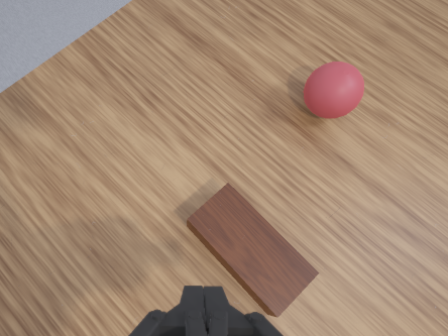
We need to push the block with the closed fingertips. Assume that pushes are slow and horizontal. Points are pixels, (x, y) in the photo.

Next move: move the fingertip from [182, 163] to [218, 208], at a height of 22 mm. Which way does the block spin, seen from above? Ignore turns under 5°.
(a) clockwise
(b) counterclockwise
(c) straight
c
